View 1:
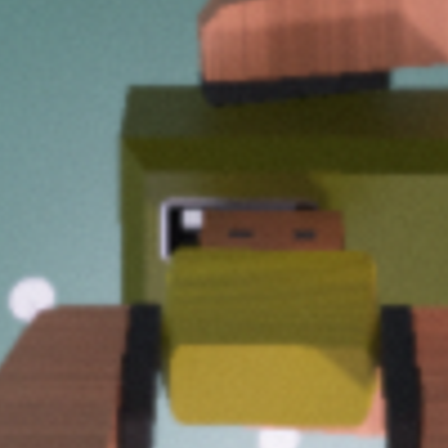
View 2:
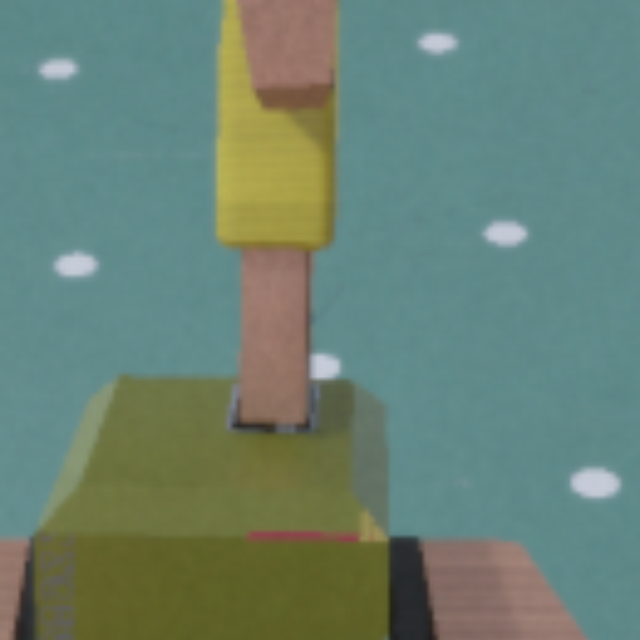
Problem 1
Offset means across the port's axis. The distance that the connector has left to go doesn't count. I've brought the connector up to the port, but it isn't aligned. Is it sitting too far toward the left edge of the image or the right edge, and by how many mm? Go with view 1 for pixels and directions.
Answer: The right edge, 2.8 mm

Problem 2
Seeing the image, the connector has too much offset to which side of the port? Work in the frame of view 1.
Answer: The right
